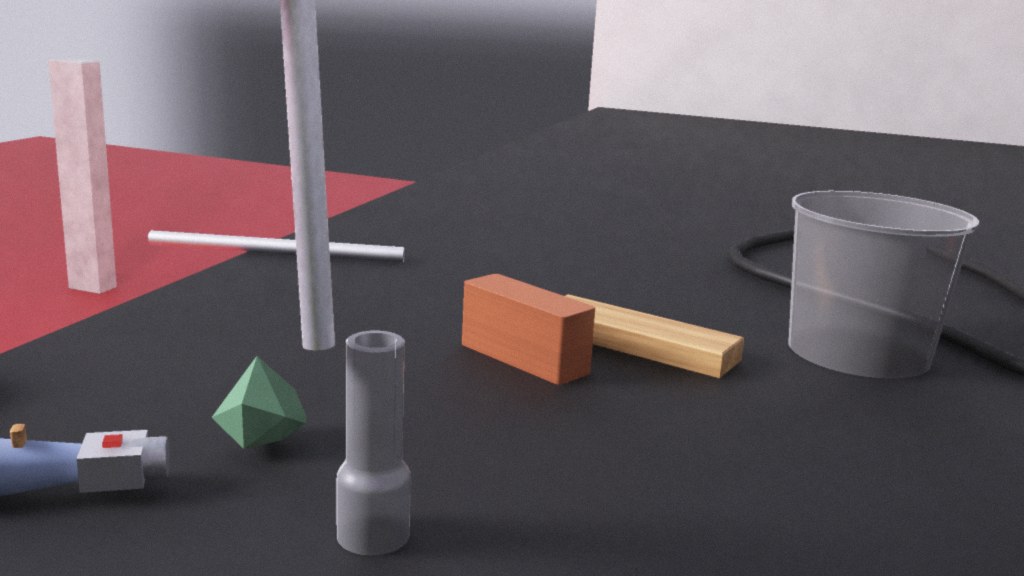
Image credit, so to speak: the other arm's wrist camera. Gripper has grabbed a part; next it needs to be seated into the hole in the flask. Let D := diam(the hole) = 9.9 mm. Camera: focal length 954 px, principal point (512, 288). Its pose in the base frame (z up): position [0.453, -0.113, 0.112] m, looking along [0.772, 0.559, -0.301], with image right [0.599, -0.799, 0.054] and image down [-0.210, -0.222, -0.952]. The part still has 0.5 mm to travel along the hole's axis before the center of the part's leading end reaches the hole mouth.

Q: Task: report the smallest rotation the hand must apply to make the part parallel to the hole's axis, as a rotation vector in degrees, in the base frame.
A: [5, -1, 0]
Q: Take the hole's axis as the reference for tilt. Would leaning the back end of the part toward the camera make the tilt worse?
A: No
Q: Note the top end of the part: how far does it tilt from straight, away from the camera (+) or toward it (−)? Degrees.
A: 4°
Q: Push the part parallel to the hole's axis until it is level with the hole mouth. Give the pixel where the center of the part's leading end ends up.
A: (318, 347)
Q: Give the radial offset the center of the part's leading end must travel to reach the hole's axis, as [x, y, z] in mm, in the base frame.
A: [12.4, -5.8, 0.0]
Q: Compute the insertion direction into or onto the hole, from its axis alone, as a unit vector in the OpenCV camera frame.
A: [-0.05, 0.95, 0.30]
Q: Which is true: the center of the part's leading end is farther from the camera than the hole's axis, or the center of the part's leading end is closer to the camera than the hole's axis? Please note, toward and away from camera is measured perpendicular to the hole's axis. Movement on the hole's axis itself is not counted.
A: closer
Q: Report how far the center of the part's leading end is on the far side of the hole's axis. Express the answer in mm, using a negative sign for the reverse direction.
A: -4.4
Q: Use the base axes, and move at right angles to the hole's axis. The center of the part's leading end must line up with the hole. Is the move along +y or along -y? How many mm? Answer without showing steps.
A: -y, 5.8 mm
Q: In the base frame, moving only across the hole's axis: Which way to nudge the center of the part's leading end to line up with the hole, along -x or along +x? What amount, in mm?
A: +x, 12.4 mm
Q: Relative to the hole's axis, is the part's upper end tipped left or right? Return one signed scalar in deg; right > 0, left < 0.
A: -3
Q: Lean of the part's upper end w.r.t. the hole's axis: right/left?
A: left
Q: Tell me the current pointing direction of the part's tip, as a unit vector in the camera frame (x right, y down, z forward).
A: [0.01, 0.97, 0.24]
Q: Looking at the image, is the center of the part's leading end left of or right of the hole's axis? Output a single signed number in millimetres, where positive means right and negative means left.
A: -12.9
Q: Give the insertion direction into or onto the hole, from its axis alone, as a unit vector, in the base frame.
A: [0.00, 0.00, -1.00]
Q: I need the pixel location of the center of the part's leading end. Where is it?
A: (318, 345)
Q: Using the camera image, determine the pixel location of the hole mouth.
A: (375, 340)
